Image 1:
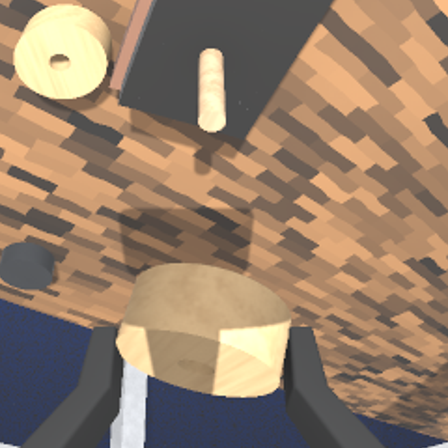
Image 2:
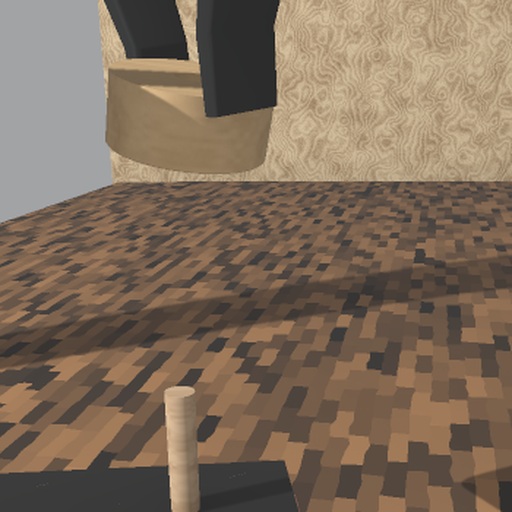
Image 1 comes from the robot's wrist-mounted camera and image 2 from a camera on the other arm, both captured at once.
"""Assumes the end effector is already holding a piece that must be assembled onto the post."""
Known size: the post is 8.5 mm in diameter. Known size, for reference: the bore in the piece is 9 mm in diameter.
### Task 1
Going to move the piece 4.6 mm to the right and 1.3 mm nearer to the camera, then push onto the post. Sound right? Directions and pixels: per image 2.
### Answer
No. That move goes the wrong way. Swing the piece's rear end 8 degrees to the left and 11 degrees further from the camera, pivoting on its leading end. Move the piece 4.6 mm to the left and 1.3 mm nearer to the camera. Then slide it straight on.
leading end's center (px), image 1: (212, 306)
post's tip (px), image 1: (212, 121)
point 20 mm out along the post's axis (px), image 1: (212, 166)
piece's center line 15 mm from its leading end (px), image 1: (197, 362)
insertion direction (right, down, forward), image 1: [0.00, -0.89, 0.45]
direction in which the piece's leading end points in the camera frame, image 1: [0.23, -0.90, 0.38]
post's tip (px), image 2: (179, 391)
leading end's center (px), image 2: (185, 148)
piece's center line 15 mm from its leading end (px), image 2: (192, 82)
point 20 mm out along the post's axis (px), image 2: (175, 321)
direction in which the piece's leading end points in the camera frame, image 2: [-0.12, 0.82, 0.57]
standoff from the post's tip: 63.1 mm
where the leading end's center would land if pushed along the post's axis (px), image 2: (196, 388)
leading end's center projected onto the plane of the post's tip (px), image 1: (210, 133)
